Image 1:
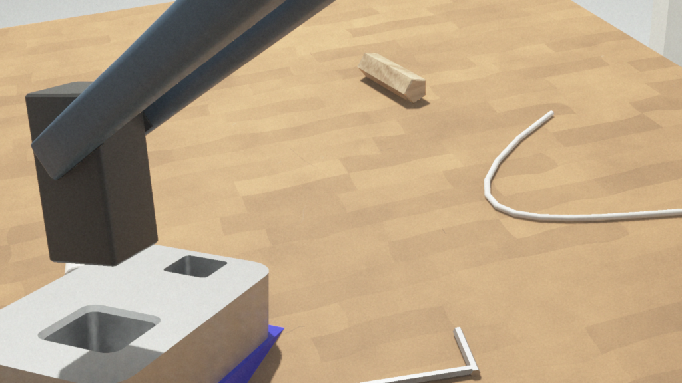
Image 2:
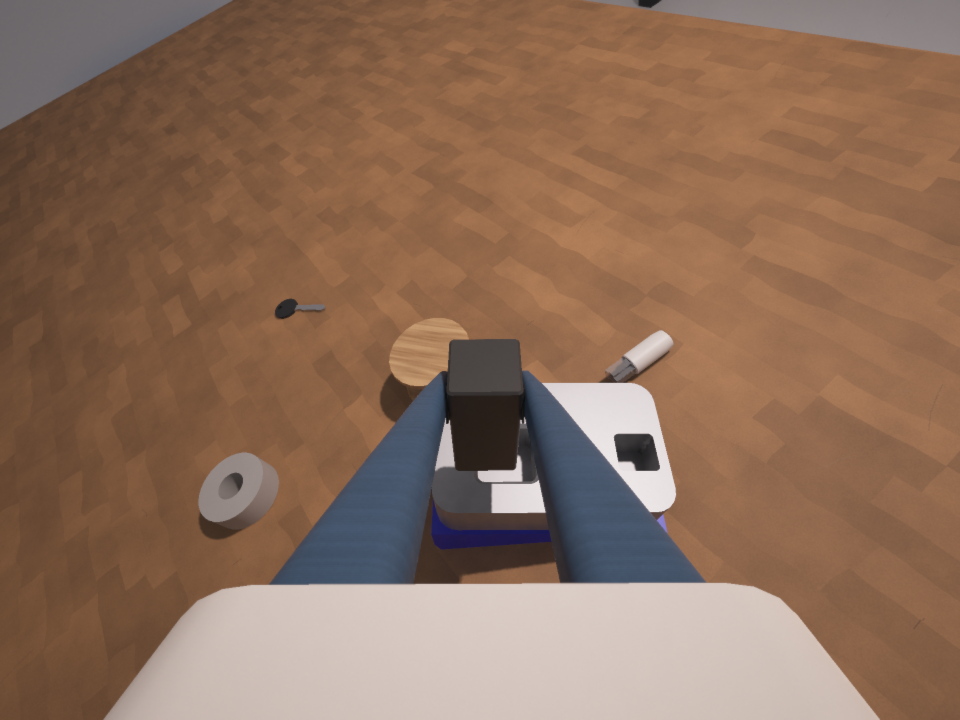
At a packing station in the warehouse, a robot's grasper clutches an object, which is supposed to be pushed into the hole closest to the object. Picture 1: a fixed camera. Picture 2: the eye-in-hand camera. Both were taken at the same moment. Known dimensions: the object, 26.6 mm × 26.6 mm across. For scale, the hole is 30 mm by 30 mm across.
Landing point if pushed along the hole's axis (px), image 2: (485, 473)
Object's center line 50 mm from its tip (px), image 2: (484, 374)
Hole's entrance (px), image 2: (506, 452)
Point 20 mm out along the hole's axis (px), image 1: (98, 275)
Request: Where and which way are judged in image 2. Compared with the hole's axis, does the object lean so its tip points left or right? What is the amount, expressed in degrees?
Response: Right, 1°
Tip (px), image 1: (105, 252)
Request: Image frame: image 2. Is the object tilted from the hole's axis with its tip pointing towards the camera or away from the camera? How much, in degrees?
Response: Towards, 6°
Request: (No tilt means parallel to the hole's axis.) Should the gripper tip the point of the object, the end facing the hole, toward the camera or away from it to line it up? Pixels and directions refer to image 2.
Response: Away from it
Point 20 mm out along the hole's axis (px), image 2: (507, 435)
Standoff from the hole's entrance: 34.2 mm
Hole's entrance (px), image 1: (100, 327)
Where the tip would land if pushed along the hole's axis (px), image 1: (109, 345)
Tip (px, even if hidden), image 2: (485, 444)
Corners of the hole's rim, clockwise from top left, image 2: (477, 426), (533, 426), (537, 480), (477, 480)
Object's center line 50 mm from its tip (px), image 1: (85, 104)
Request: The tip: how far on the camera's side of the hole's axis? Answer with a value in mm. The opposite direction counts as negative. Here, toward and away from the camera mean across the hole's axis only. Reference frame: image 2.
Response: 12.3
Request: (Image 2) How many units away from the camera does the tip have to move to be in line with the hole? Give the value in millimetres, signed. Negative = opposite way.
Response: 12.3
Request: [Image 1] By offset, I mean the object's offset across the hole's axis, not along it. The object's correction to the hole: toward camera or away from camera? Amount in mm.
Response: Away from camera, 15.8 mm.
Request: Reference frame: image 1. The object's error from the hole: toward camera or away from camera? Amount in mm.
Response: Toward camera, 15.8 mm.
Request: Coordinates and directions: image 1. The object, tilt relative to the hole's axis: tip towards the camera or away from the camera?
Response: Towards
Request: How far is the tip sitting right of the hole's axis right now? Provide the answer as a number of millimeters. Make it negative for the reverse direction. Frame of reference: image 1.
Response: 2.8
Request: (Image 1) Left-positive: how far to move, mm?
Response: 2.8 mm
